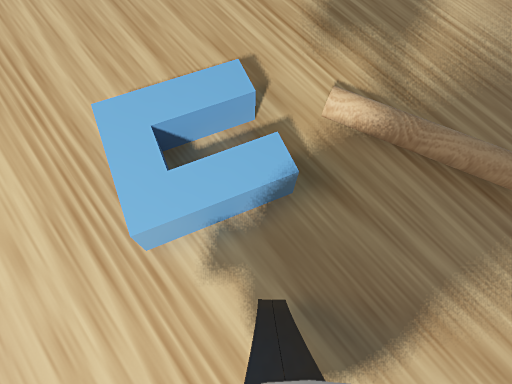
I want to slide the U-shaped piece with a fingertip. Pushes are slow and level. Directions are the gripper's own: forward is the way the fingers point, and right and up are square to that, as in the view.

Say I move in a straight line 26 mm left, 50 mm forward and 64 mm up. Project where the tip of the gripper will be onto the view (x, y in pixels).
(221, 141)

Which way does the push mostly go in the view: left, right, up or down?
up

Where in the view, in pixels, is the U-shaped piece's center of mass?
(187, 152)

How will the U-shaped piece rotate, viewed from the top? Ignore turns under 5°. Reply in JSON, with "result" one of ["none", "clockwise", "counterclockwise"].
{"result": "counterclockwise"}
